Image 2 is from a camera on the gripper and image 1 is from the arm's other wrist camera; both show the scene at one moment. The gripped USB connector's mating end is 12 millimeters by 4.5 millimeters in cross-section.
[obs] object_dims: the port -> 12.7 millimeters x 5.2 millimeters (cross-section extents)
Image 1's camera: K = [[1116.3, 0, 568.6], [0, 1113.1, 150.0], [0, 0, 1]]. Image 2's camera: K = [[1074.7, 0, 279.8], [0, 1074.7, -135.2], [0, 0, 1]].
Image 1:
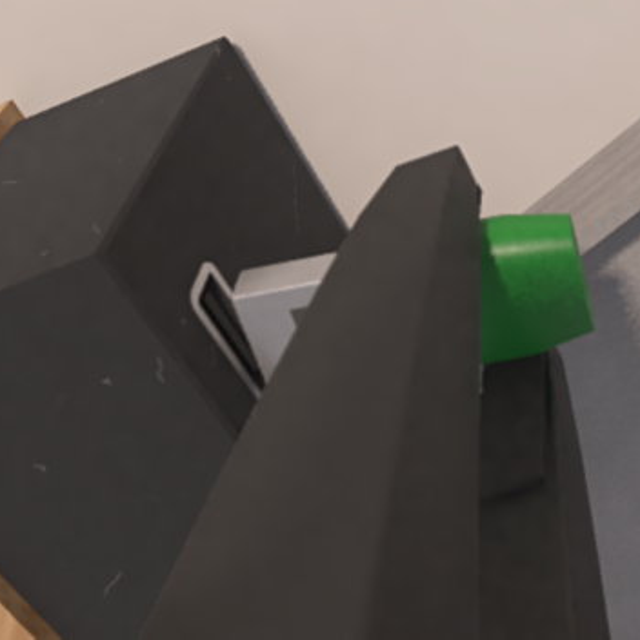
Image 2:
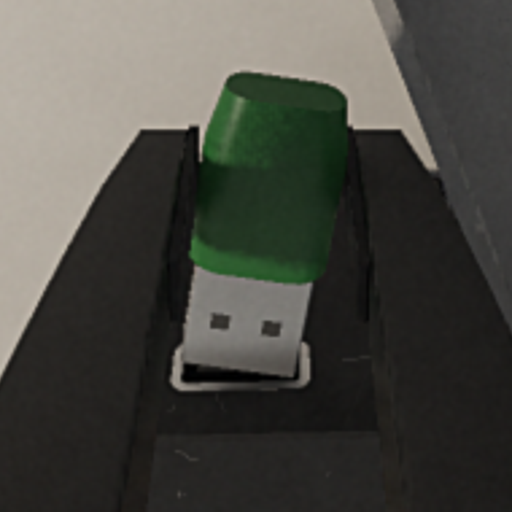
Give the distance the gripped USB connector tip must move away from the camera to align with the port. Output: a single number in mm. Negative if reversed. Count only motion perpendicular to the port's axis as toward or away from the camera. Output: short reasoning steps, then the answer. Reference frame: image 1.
Image 1: tip at (256, 335), port at (237, 335)
Image 2: tip at (238, 355), port at (241, 364)
Let g be the gap along the axis, d the offset away from image 1's camera, and s the offset downward in image 1
s ≈ 0.6 mm
In image 1 it looks 1.5 mm out along the axis: 0.89 g + 0.45 d = 1.5
In image 2 it looks -0.3 mm across the axis (right is positive): 0.56 d + 0.83 s = -0.3
Solving: g = 2.4 mm, d = -1.4 mm
Final answer: 1.4

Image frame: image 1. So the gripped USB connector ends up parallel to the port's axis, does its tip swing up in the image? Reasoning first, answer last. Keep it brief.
Tip at (256, 335)
30 mm back along its center line: (568, 275)
If it were straight, that would be at (550, 226)
The difference has a component of 53.3 px down in the image
At about 10.96 px/mm, that's 53.3 / 10.96 = 4.9 mm
Its back end leans asin(4.9 / 30) = 9° that way, so its tip points up in the image
Final answer: No

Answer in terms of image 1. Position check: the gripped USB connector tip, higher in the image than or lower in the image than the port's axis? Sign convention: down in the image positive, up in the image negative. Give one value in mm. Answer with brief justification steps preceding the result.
Tip at (256, 335), port at (237, 335)
Gap along the axis ≈ 2.4 mm
Pushed straight in, it lands at (233, 343)
Its miss has a component of 6.1 px down in the image
Scale that way ≈ 10.53 px/mm
Offset = 6.1 / 10.53 = 0.6 mm
Final answer: 0.6

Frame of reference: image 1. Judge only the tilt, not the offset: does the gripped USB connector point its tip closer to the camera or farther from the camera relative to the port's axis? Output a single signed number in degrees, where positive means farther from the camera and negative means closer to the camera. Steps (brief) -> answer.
If it were straight, the gripped USB connector would be seen about 64° from end-on
It's seen about 70° from end-on
Its back end leans 70 - 64 = 6° farther from the camera, so its tip points closer to the camera
Final answer: -6
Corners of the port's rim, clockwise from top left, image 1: (209, 269), (275, 365), (265, 400), (195, 302)
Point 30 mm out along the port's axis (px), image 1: (526, 228)
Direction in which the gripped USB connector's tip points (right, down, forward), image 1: [-0.98, 0.19, 0.05]
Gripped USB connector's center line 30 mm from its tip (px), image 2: (284, 102)
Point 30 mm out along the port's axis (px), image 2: (230, 113)
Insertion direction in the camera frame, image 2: [0.03, 0.96, 0.27]
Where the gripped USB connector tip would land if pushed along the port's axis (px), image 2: (238, 375)
